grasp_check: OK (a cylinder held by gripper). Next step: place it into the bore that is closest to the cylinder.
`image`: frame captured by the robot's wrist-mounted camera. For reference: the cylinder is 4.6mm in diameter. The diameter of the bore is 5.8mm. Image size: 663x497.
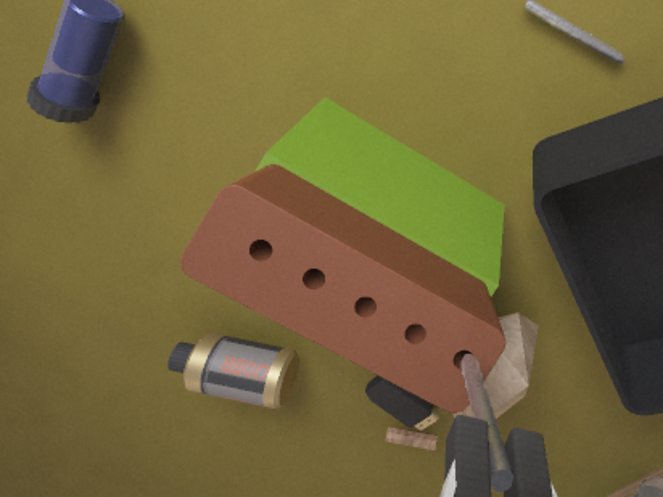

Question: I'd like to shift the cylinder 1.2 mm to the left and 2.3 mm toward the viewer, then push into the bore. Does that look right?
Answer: No. That move goes the wrong way. Swing the cylinder's rear end 3 degrees to the left, pivoting on its leading end. Shift the cylinder 1.2 mm to the left and 2.3 mm away from the viewer. Then push it straight in.
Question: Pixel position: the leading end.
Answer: (467, 357)
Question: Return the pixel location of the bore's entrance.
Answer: (463, 360)
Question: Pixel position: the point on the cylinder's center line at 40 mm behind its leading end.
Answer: (500, 474)
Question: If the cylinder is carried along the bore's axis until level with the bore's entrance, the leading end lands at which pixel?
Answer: (466, 351)
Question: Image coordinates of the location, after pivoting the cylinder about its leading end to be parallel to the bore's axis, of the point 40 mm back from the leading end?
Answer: (489, 472)
